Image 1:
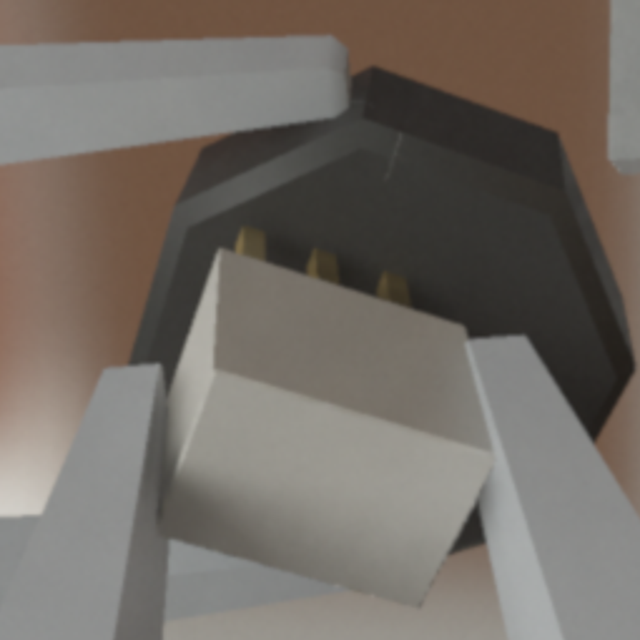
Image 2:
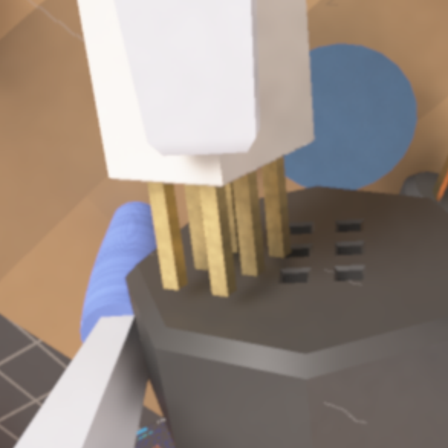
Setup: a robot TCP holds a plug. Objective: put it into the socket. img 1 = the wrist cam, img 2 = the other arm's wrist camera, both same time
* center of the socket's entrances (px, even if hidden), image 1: (387, 394)
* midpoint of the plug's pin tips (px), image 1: (308, 294)
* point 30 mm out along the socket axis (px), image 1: (370, 546)
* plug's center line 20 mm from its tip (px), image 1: (314, 382)
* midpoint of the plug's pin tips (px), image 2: (230, 269)
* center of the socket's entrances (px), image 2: (323, 249)
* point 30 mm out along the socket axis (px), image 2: (310, 41)
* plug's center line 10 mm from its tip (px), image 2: (222, 201)
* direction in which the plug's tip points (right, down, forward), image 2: [0.06, 0.87, 0.48]
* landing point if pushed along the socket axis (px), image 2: (231, 278)
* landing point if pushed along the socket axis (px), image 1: (309, 288)
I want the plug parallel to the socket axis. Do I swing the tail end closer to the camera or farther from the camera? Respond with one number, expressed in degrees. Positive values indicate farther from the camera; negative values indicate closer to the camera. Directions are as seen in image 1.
1
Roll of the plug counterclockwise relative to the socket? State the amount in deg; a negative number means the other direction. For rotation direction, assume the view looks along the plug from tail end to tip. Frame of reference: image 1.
-24
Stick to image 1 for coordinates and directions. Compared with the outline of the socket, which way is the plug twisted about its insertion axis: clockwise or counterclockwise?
It's twisted clockwise.
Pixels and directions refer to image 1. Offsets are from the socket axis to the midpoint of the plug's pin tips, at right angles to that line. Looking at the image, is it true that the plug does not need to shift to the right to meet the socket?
No
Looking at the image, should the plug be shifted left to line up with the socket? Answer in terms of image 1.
No
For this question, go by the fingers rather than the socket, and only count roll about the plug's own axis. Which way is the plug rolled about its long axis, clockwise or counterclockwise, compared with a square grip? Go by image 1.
clockwise
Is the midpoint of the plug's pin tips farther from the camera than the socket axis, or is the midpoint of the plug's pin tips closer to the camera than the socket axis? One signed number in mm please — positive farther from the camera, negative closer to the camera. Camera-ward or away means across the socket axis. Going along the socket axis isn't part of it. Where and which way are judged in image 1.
-11
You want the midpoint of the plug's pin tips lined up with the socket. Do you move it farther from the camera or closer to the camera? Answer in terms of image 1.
farther
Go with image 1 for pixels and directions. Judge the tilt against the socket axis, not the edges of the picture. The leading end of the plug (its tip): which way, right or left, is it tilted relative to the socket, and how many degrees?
Left, 7°
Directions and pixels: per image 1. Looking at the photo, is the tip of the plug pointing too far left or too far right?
It's pointing too far left.
